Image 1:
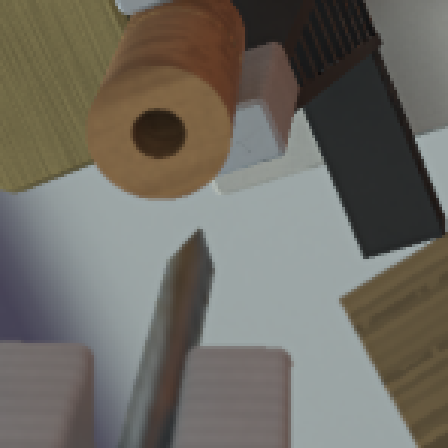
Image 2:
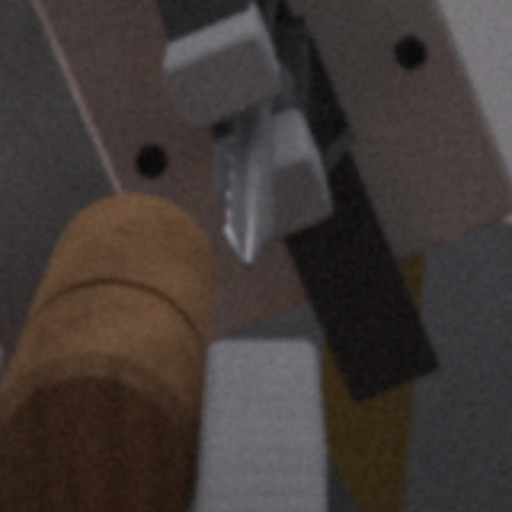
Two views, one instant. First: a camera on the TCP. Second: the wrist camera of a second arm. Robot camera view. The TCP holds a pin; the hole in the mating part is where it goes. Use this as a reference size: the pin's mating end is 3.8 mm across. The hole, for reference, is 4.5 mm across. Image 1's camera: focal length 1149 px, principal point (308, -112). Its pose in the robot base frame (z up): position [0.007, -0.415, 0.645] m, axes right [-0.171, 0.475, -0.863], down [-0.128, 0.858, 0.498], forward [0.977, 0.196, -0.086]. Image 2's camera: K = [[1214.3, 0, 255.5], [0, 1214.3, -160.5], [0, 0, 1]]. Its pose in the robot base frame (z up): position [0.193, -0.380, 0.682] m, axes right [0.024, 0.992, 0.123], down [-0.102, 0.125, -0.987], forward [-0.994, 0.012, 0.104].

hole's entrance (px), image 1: (158, 134)
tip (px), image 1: (199, 230)
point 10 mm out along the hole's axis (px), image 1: (142, 190)
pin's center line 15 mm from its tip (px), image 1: (172, 344)
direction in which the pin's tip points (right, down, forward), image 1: [0.03, -0.25, 0.97]
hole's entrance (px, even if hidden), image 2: (133, 273)
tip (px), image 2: (248, 266)
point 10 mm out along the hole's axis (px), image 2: (145, 219)
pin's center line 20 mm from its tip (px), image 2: (253, 161)
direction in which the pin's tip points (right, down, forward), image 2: [-0.02, 0.14, -0.99]
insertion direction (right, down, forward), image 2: [0.00, 0.09, -1.00]
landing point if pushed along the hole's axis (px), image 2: (247, 278)
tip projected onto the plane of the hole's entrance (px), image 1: (201, 218)

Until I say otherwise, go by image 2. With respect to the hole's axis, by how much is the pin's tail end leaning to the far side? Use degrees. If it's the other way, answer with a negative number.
-2.9

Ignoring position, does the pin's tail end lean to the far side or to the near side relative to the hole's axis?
near side
